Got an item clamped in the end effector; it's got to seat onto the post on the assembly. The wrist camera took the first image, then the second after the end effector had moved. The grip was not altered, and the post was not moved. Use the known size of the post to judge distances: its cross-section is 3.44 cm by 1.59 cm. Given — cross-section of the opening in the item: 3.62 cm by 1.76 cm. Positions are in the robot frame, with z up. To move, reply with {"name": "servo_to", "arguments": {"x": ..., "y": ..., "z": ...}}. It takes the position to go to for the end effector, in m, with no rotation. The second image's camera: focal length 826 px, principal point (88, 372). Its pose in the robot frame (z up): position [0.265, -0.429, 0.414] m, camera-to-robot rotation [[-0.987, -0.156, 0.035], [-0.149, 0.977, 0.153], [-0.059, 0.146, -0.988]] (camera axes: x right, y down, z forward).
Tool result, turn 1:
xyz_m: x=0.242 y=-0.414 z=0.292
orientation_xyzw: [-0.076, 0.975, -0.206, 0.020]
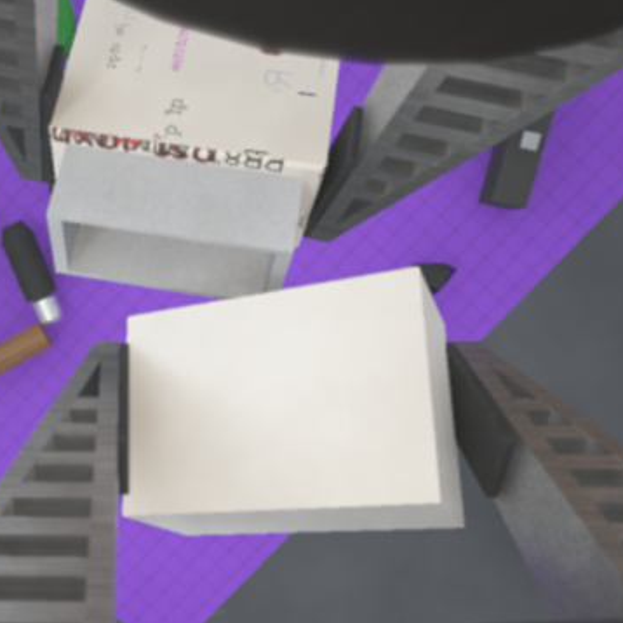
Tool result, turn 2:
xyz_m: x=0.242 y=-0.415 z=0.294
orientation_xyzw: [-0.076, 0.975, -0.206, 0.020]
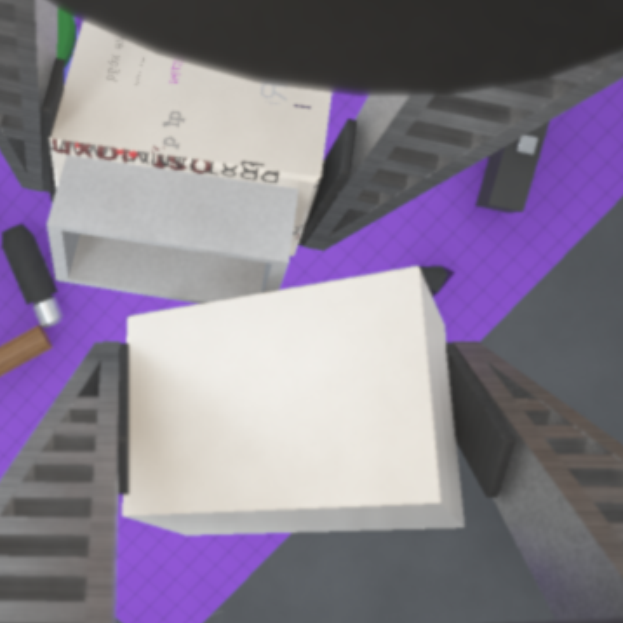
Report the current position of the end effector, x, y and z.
x=0.242 y=-0.415 z=0.294
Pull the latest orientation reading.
[-0.076, 0.975, -0.206, 0.020]
